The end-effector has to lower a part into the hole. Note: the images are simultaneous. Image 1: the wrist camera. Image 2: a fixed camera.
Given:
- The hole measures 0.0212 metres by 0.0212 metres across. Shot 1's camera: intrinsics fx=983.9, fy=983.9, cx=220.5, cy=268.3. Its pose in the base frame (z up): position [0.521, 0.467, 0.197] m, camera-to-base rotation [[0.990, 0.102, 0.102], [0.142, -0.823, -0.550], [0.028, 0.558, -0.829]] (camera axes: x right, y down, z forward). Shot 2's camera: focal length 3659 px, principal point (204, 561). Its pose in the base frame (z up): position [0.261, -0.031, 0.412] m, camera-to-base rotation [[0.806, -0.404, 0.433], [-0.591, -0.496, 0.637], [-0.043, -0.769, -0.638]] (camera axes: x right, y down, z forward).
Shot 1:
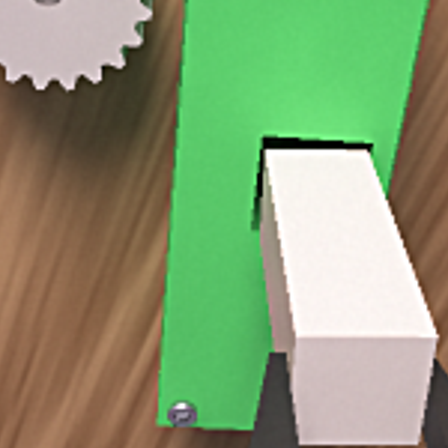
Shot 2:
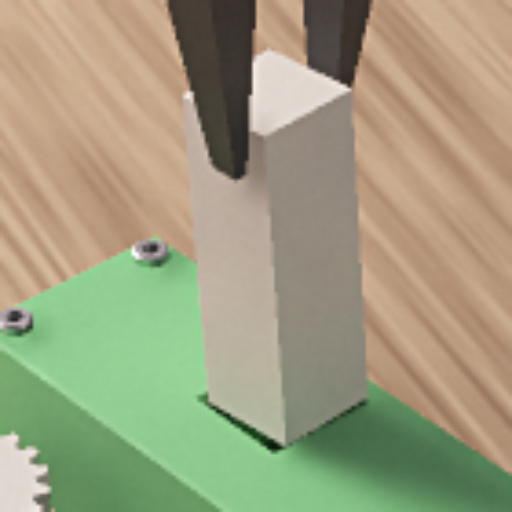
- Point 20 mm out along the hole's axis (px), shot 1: (321, 243)
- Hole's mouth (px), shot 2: (281, 400)
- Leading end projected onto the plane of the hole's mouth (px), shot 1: (311, 194)
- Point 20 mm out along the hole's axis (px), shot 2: (278, 305)
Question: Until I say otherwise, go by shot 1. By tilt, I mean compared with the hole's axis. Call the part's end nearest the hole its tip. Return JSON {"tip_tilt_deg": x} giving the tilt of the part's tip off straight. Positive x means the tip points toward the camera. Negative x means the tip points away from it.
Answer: {"tip_tilt_deg": -2}
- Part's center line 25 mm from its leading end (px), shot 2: (279, 278)
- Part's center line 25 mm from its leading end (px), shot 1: (328, 261)
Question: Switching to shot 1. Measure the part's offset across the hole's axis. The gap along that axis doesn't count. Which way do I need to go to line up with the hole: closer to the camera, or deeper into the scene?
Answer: Closer to the camera.
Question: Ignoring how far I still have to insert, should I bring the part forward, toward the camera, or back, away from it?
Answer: I should bring it forward.
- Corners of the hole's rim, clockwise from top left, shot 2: (195, 397), (288, 348), (368, 402), (274, 453)
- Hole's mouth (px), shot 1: (310, 188)
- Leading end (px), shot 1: (312, 195)
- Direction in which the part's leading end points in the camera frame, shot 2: [0.07, 0.79, 0.61]
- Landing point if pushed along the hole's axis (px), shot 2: (288, 402)
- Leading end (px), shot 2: (288, 399)
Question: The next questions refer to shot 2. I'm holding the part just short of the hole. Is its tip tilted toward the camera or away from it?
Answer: Toward the camera.
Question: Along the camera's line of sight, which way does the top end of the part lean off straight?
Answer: Away from the camera
